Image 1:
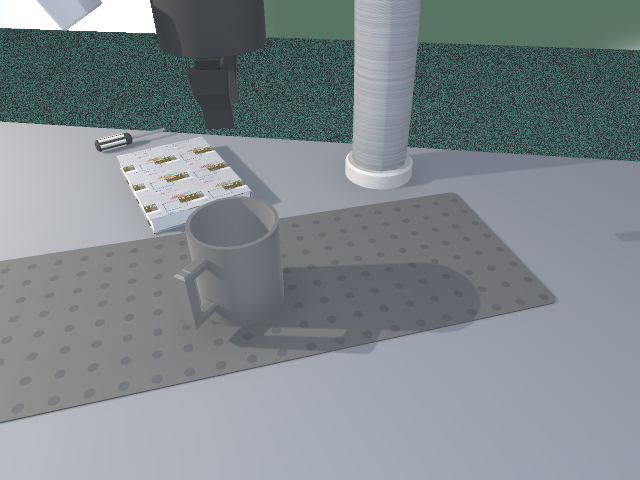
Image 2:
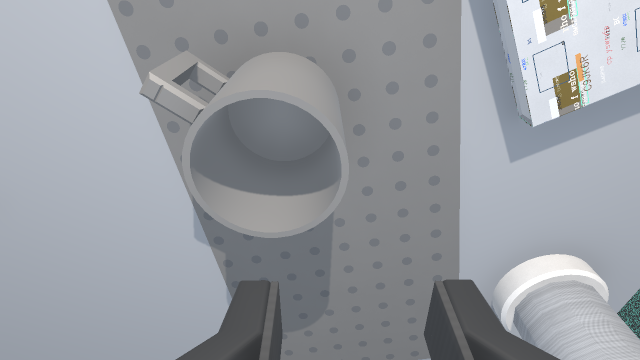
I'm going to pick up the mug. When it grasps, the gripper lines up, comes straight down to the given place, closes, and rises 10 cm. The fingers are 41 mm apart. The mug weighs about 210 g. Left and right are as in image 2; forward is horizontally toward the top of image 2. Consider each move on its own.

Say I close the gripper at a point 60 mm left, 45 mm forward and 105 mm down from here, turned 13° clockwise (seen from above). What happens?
A finger hits the mug on the way in.

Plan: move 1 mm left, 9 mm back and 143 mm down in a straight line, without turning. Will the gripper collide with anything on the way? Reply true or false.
true

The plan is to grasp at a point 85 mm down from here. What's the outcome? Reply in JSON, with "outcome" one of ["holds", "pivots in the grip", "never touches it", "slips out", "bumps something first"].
{"outcome": "holds"}

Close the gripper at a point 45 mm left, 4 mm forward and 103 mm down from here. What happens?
A finger hits the mug on the way in.

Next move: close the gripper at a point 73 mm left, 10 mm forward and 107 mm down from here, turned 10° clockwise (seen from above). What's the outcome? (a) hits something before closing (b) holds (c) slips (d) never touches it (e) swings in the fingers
b

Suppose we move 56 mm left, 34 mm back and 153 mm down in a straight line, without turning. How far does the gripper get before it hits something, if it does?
About 88 mm

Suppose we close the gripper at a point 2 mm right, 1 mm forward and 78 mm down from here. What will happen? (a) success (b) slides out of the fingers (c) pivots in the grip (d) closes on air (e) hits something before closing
d

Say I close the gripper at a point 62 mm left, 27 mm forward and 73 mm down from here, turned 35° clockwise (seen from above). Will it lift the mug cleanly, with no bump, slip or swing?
No.

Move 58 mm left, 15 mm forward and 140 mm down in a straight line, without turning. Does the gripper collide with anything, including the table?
Yes
